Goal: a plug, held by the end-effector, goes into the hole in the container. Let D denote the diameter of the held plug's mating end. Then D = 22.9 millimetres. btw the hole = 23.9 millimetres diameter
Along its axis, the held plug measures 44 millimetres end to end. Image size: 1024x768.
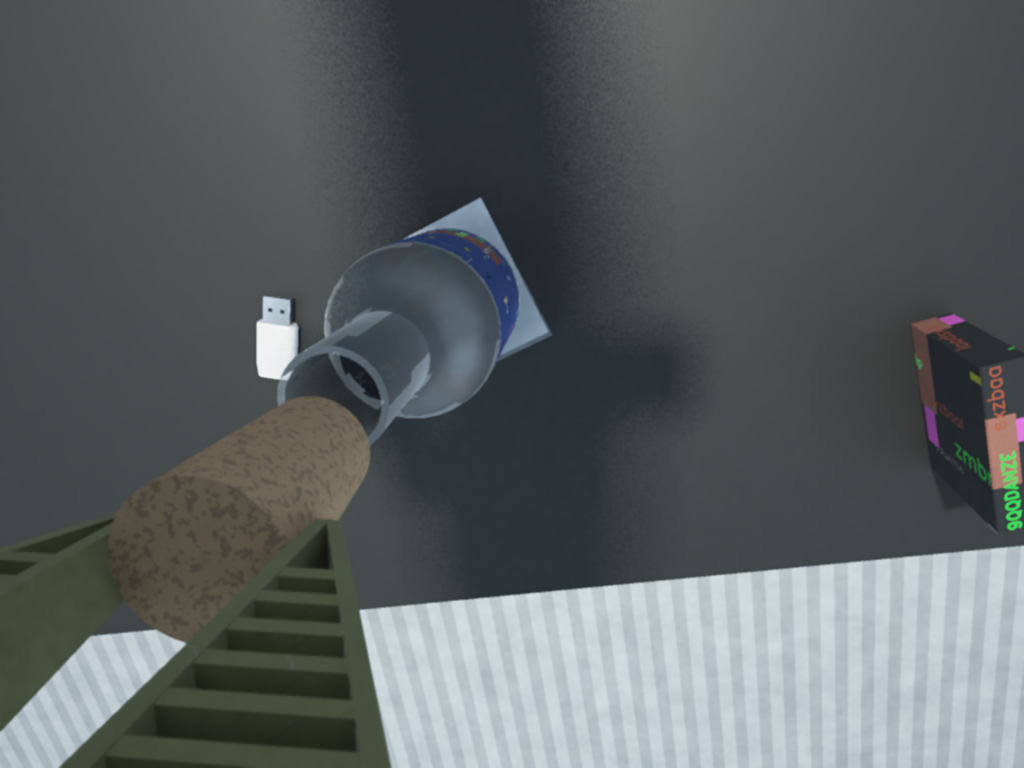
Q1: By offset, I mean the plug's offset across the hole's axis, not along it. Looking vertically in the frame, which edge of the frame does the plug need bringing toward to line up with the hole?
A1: The bottom edge

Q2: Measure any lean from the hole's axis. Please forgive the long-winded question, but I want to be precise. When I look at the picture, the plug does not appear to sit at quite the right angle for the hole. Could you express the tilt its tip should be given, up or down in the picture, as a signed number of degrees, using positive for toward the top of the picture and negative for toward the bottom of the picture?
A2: +2°

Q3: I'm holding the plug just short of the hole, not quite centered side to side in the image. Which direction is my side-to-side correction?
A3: Leftward.

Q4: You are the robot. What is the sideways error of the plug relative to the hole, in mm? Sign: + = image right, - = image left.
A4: +10 mm

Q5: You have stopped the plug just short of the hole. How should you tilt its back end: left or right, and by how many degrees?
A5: Left, 2°
